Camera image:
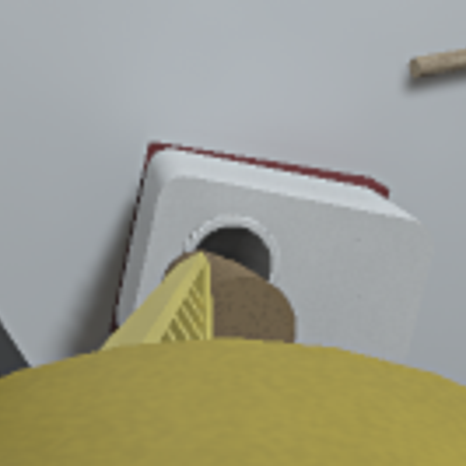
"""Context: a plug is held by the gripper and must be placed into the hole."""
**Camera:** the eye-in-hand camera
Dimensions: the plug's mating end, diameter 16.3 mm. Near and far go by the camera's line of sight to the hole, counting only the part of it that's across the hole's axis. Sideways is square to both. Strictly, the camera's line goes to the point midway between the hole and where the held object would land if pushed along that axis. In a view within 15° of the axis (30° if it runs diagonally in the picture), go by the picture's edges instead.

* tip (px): (196, 285)
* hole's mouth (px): (231, 265)
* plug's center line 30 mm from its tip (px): (232, 322)
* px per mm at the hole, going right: 5.0
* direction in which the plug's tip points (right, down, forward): [-0.22, -0.10, 0.97]
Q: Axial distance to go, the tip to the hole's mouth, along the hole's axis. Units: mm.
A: Can't tell exactly from this far: roughly 0 to 22 mm. A closer look would settle it.
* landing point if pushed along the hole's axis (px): (189, 267)
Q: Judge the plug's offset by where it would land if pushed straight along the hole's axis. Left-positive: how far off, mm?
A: 8 mm
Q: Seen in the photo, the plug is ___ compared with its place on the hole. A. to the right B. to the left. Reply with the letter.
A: B
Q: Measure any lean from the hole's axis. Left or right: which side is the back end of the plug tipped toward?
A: Right
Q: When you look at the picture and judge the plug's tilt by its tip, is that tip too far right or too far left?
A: The tip is too far left.
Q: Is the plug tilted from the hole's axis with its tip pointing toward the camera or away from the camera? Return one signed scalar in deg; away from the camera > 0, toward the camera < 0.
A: 1
